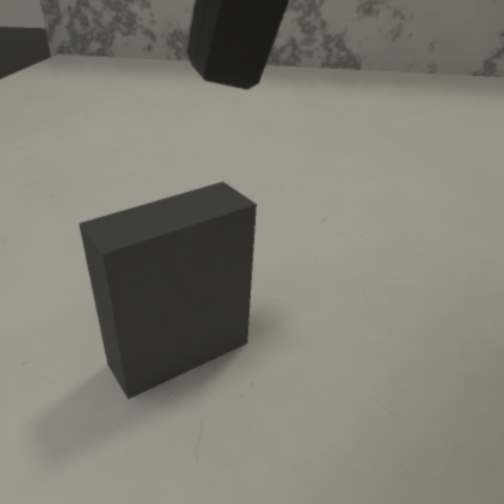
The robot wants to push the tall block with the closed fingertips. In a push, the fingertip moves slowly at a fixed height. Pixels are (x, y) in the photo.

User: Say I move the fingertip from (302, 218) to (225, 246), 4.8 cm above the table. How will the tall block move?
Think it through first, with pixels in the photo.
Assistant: In the photo, it goes mostly left.
The center of mass is at (174, 291). Projected to the push's height, it's at (173, 265).
The push's line passes through the center of mass.
Pushing left, through the center of mass, slides it with almost no turn.
Answer: It slides along with almost no turn.
